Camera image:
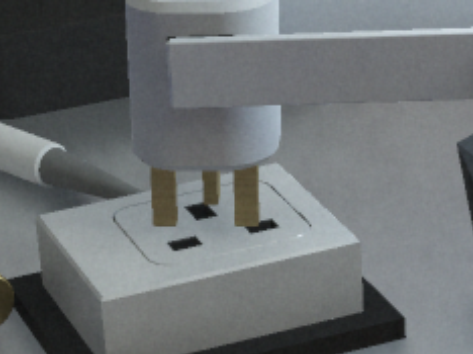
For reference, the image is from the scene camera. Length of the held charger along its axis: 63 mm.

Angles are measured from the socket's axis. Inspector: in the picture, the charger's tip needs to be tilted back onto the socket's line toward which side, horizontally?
Right

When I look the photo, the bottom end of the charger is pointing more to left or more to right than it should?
left

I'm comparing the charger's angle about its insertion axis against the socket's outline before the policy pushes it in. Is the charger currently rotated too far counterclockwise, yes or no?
No.

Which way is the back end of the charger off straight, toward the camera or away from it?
Away from the camera, by 2.8°.
